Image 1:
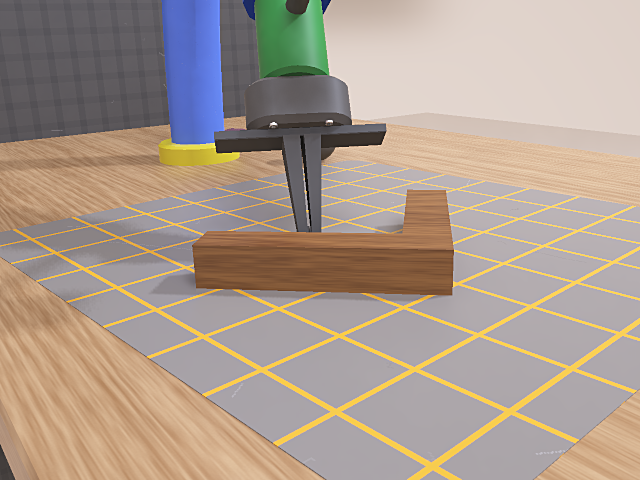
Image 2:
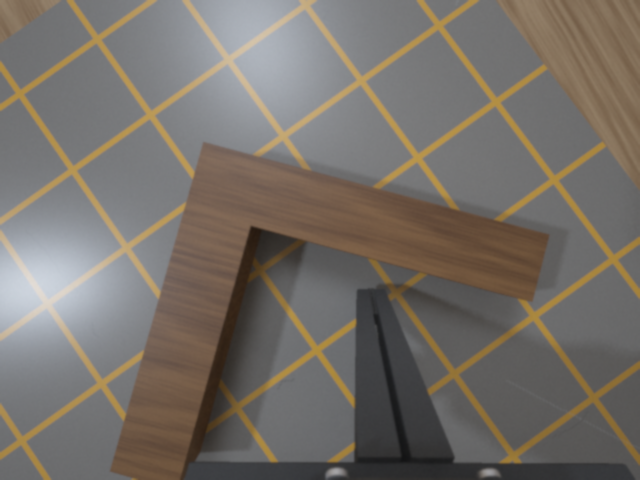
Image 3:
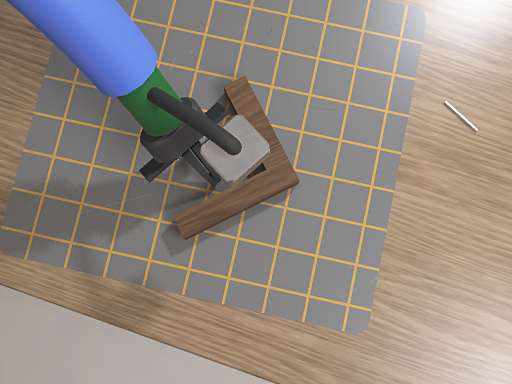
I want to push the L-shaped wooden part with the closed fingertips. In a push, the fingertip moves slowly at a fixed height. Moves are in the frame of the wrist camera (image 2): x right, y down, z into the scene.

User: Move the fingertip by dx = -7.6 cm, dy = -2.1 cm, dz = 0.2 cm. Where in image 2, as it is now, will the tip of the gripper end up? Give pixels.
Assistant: [195, 246]

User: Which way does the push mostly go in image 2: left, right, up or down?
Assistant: left

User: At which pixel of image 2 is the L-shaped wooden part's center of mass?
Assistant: [289, 273]

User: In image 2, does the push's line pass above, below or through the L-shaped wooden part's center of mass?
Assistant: Through it

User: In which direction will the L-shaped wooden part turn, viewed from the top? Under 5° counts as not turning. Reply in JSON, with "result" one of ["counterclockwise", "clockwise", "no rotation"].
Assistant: {"result": "no rotation"}
